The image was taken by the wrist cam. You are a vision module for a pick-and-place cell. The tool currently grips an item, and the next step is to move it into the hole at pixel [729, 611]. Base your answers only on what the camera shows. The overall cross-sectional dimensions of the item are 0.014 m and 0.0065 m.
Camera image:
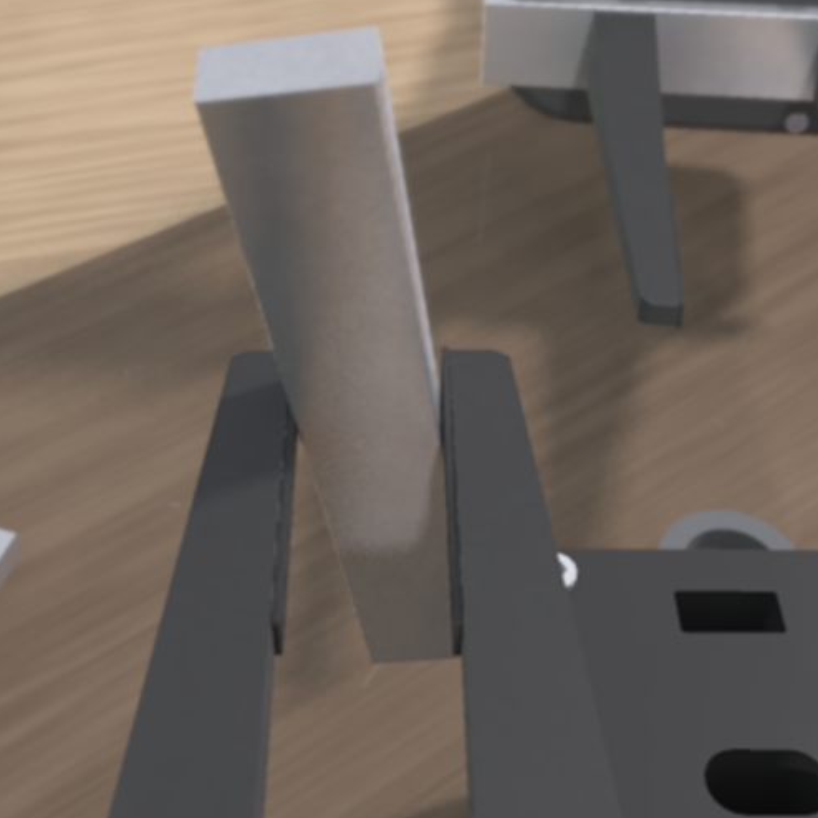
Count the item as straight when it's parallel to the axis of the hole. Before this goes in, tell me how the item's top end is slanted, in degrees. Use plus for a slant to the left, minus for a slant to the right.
+5°

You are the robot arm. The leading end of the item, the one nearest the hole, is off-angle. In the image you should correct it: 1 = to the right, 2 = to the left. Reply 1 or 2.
2

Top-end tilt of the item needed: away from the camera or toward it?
The top end needs tilting 9° away from the camera.

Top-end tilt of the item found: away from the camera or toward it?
The top end is tilted 9° toward the camera.

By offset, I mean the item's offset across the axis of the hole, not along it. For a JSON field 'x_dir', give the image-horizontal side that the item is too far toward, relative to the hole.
left

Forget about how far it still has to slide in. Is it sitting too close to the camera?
Yes

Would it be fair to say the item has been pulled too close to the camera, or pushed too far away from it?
pulled

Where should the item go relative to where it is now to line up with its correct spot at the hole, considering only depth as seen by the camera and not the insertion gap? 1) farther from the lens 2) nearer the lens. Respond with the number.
1
